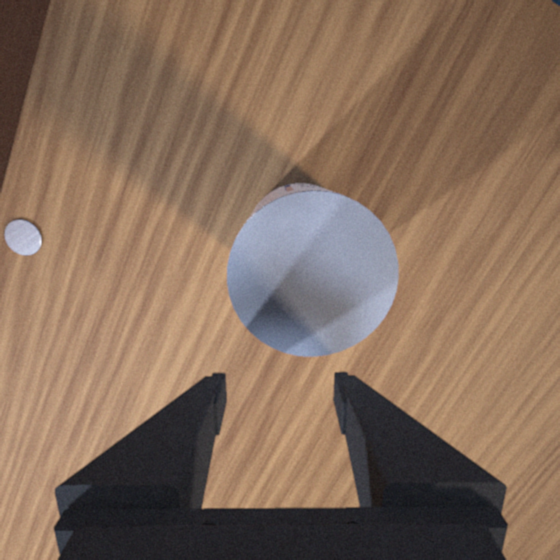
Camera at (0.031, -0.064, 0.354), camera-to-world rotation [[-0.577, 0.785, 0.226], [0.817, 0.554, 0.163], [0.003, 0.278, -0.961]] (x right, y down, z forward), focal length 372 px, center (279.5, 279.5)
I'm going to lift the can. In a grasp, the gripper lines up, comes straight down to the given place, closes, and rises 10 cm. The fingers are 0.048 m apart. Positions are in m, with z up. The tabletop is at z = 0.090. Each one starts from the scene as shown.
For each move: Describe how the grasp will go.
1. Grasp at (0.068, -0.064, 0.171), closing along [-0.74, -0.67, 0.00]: A finger hits the can on the way in.
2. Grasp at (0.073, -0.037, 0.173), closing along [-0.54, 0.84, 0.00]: A finger hits the can on the way in.
